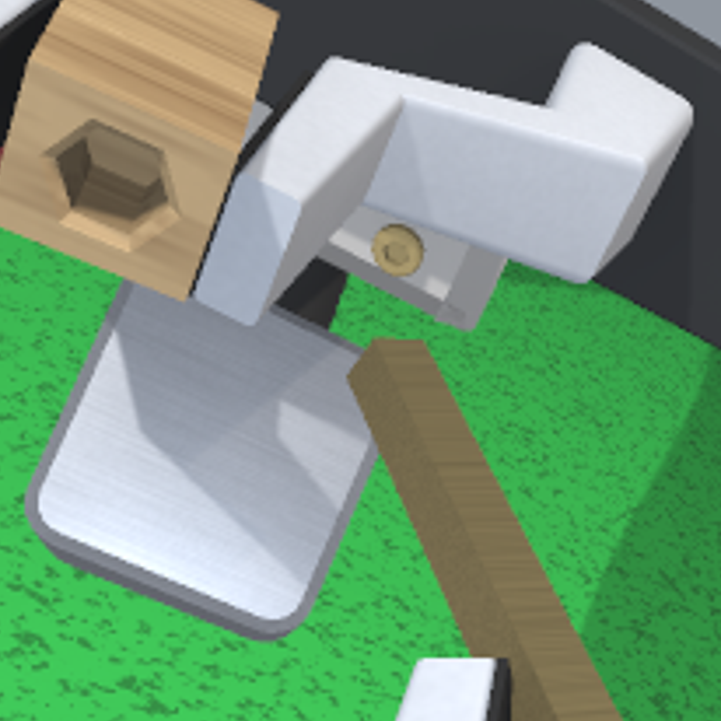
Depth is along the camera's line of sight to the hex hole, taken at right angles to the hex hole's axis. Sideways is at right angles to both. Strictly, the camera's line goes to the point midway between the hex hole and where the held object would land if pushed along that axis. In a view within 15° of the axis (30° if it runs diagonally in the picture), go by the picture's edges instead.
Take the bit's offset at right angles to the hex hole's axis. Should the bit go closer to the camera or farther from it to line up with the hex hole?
Closer
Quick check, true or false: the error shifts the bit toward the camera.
False
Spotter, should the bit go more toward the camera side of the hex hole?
Yes
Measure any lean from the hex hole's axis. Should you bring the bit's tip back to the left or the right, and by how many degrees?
The right, 16°
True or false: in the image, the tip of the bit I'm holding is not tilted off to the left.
False
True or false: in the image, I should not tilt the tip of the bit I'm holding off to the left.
True
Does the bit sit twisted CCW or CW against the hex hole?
It sits twisted 16° CCW.
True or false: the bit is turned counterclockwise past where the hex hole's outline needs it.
True
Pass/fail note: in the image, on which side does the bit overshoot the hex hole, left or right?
Right
